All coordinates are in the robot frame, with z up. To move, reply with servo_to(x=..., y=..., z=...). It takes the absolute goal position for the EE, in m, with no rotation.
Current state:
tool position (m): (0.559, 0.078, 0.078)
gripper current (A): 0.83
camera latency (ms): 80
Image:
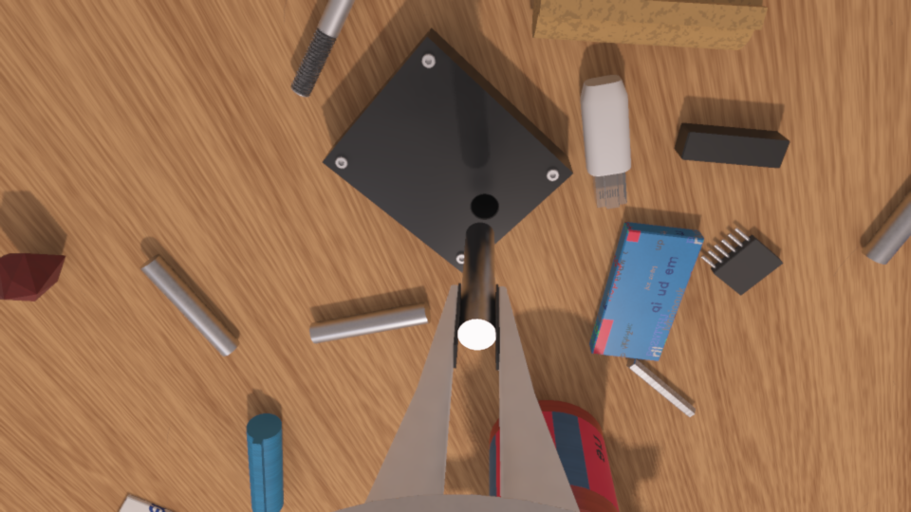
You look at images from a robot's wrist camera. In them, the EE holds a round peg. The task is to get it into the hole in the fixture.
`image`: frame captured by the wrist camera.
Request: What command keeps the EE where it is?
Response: servo_to(x=0.559, y=0.078, z=0.078)
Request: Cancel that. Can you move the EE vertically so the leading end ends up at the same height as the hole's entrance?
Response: servo_to(x=0.559, y=0.078, z=0.055)
